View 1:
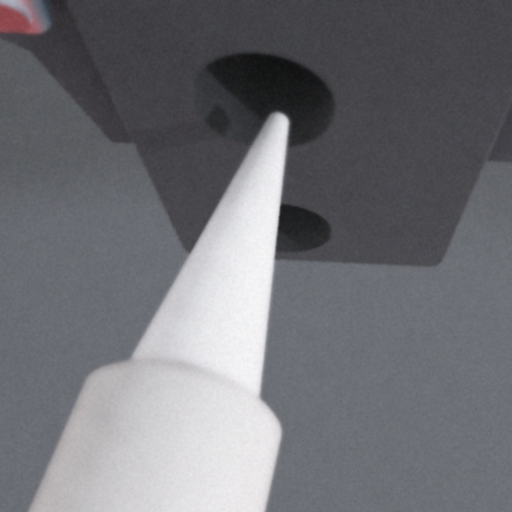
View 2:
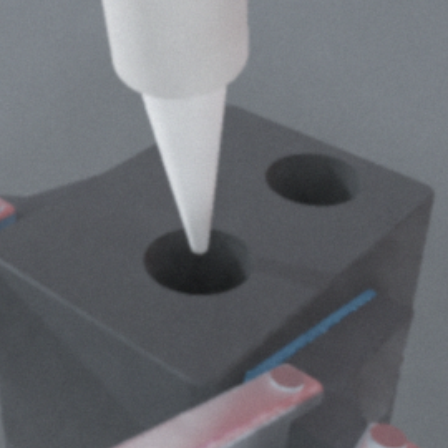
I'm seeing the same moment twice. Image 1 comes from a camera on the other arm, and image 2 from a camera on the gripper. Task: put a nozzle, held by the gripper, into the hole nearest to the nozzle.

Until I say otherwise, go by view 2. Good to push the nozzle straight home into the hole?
Not yet. Swing the nozzle's rear end 5° right and 16° away from the camera, pivoting on its tip. Shift the nozzle 0.3 cm towards the camera. Then slide it straight in.
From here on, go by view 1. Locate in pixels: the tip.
[278, 121]
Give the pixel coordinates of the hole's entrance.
[263, 105]
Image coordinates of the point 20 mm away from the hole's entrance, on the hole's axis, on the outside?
[248, 262]
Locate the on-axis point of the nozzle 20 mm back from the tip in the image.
[238, 244]
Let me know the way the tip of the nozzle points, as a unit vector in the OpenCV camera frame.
[0.15, -0.81, 0.57]
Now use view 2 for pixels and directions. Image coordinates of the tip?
[199, 246]
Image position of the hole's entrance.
[199, 259]
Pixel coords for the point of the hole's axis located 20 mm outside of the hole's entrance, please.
[203, 146]
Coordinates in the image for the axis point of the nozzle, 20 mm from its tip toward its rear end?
[191, 159]
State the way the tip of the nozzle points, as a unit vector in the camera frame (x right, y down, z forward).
[0.07, 0.65, 0.75]
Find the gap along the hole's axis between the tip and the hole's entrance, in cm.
0.0
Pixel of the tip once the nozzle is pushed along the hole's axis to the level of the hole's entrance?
[199, 249]
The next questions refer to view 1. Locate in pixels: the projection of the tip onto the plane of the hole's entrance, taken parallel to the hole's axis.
[278, 117]
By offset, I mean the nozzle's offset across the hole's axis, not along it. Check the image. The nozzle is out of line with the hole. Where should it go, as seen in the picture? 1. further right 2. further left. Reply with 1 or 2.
2
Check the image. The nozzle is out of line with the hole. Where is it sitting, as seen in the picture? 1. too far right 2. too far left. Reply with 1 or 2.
1
